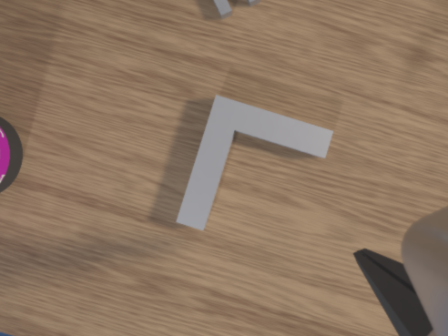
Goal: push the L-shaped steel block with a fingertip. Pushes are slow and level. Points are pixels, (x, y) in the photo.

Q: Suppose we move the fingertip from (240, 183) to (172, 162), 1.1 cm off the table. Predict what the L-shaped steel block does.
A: It slides, and turns clockwise by about 35° (seen from above).
